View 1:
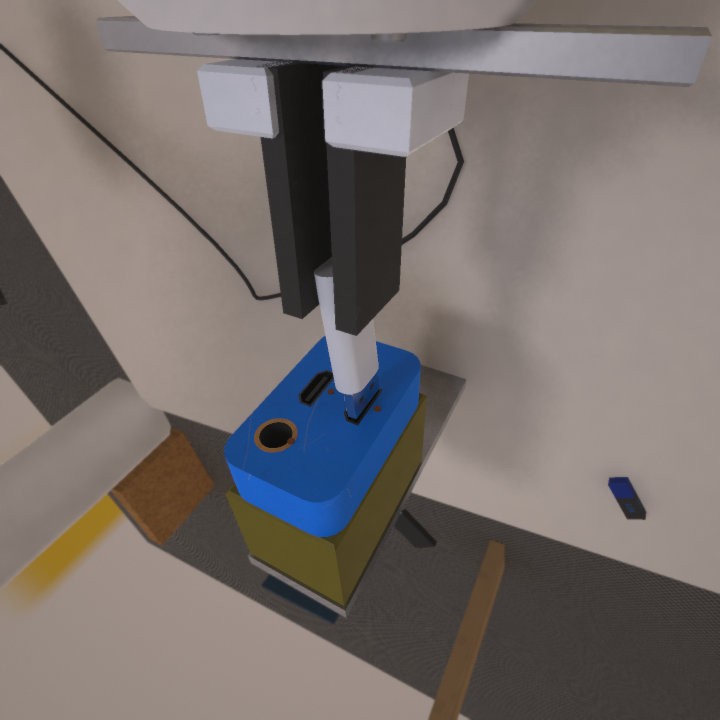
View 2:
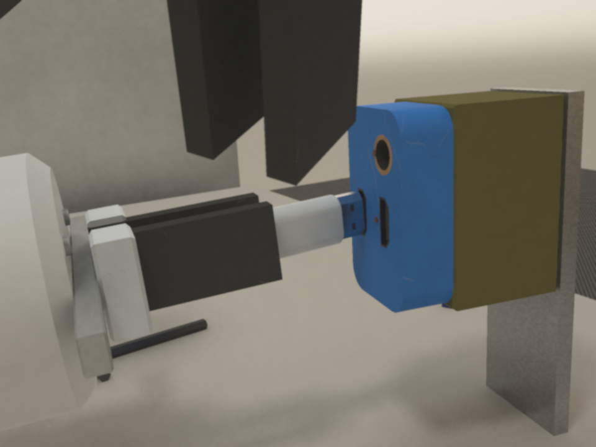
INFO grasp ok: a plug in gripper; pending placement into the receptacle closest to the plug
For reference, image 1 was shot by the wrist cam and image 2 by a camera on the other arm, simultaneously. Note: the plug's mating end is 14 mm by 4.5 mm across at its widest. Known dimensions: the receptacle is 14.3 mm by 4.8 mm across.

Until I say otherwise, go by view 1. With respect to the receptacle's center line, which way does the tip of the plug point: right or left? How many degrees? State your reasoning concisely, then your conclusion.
Tip at x=361, y=401
20 mm back along its center line: x=352, y=345
If it were straight, that would be at x=358, y=349
The difference has a component of 5.8 px left
At about 3.8 px/mm, that's 5.8 / 3.8 = 1.5 mm
Its rear end leans asin(1.5 / 20) = 4° that way, so its tip points right
Answer: Right, 4 deg

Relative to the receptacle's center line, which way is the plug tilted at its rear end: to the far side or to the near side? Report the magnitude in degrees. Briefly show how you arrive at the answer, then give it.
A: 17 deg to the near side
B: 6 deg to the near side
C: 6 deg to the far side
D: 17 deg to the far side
Tip at x=361, y=401
20 mm back along its center line: x=352, y=345
If it were straight, that would be at x=358, y=349
The difference has a component of 5.3 px to the far side
At about 2.46 px/mm, that's 5.3 / 2.46 = 2.2 mm
Its rear end leans asin(2.2 / 20) = 6° that way, so its tip points to the near side
Answer: C

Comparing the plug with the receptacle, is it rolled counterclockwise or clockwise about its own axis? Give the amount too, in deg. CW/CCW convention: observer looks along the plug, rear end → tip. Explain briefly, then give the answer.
Across its tip, its midline runs from x=354, y=400 to x=368, y=403
Matched to the receptacle, that would run from x=354, y=400 to x=368, y=403
So it's rolled about 0°
Answer: 0 deg

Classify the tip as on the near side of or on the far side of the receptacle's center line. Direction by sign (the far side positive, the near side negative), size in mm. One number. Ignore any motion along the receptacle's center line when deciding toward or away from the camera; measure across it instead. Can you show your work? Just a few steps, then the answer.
View 1: tip at x=361, y=401, receptacle at x=361, y=403
View 2: tip at x=360, y=213, receptacle at x=362, y=212
Let g be the gap along the axis, d the offset away from view 1's camera, and s the offset to the right in view 1
s ≈ 0.0 mm
In view 1 it looks 0.5 mm out along the axis: 0.68 g + 0.73 d = 0.5
In view 2 it looks 0.6 mm out along the axis: 0.92 g - 0.11 d + 0.39 s = 0.6
Solving: g = 0.7 mm, d = 0.1 mm
Answer: 0.1
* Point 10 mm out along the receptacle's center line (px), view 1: x=360, y=378
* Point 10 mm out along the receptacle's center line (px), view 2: x=334, y=216
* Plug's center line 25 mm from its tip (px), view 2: x=291, y=229
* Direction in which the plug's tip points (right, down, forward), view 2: [0.89, -0.21, 0.40]
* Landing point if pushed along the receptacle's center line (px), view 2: x=362, y=212
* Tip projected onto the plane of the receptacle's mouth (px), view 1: x=361, y=403

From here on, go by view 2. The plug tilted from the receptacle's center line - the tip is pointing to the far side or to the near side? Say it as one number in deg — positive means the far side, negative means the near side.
6

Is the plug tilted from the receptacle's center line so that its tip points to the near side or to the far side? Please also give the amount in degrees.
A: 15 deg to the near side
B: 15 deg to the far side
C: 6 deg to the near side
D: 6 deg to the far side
D
